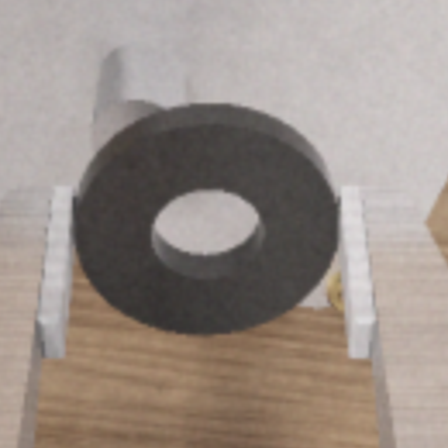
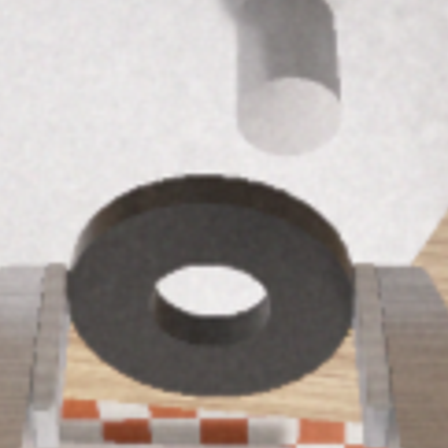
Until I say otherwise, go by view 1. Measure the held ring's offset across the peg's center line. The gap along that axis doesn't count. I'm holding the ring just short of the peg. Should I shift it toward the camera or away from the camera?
I should shift it away from the camera.
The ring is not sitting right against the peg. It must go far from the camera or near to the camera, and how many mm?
Far from the camera, by 3 mm.
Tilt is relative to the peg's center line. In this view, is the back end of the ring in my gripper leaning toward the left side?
No
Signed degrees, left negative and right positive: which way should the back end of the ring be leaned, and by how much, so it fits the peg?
-3°
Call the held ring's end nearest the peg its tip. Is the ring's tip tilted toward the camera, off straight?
Yes.
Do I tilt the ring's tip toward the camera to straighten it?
No.
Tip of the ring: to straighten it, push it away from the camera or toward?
Away
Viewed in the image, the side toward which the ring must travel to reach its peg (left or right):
Left
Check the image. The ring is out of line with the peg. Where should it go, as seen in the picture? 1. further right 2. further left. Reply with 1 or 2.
2
